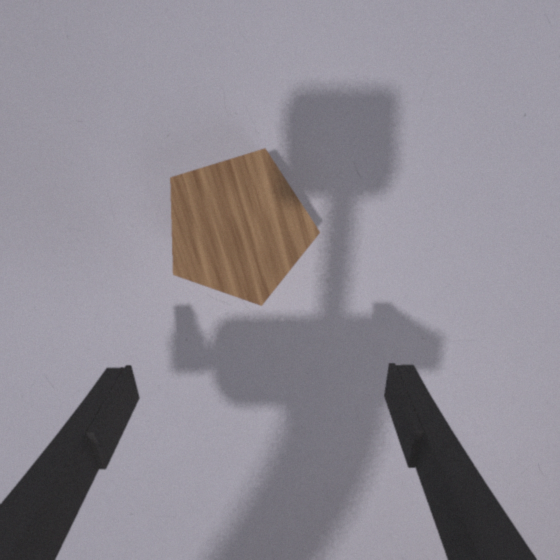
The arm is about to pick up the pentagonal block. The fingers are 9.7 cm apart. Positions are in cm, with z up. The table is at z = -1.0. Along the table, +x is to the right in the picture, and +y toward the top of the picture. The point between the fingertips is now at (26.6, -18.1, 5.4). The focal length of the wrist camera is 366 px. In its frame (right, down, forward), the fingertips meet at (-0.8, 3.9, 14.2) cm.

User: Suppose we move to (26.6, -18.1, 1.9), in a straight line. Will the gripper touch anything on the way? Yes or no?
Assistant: No

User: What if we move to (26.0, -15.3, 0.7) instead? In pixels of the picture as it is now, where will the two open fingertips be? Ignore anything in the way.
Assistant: (156, 284) and (350, 282)

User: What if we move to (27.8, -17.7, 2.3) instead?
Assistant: (187, 343) and (395, 341)

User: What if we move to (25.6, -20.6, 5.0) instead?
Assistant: (119, 432) and (355, 431)

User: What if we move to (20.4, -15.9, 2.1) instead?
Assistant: (26, 304) and (234, 301)
